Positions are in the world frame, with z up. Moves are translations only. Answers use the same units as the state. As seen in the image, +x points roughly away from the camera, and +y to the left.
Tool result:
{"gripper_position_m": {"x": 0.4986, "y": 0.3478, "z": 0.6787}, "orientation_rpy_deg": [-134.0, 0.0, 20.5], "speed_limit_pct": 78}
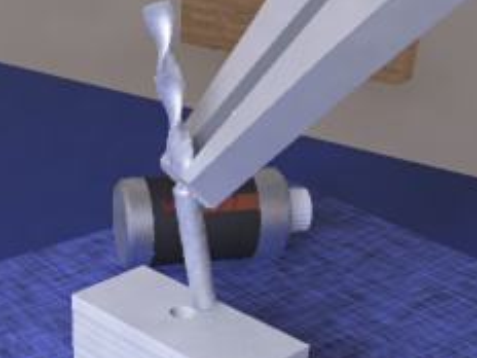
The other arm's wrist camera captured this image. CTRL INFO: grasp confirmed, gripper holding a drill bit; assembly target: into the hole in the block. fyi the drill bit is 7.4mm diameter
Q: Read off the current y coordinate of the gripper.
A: 0.3478
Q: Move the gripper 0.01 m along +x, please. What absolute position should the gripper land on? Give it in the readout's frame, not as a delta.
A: {"x": 0.5086, "y": 0.3478, "z": 0.6787}
